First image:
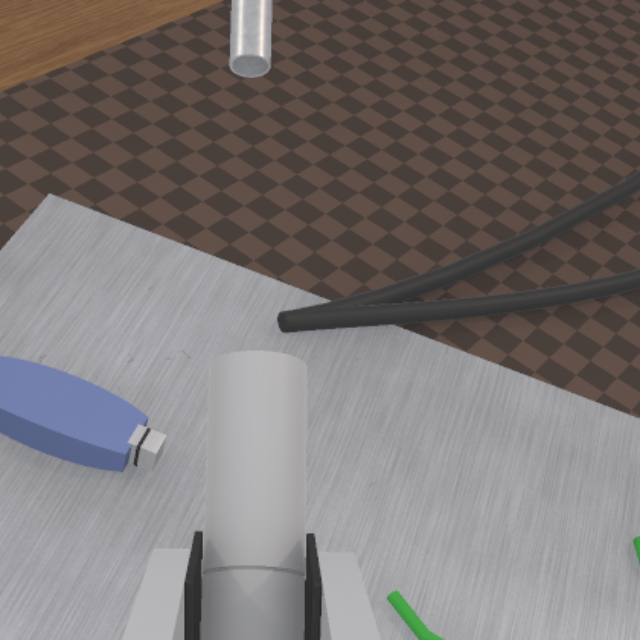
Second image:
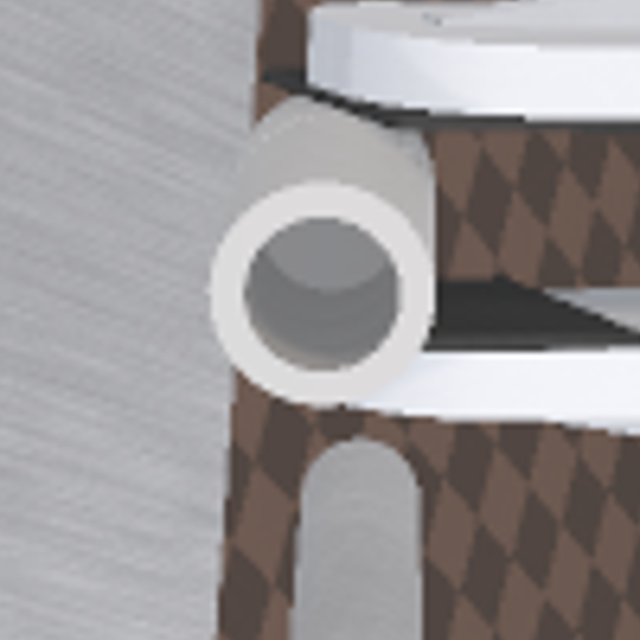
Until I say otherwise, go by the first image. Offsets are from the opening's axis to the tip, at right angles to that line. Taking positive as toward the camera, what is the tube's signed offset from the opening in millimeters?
+3 mm

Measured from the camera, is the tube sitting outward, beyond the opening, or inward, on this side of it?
Inward

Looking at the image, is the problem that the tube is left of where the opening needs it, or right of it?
It's left of it.

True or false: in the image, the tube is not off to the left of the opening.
False
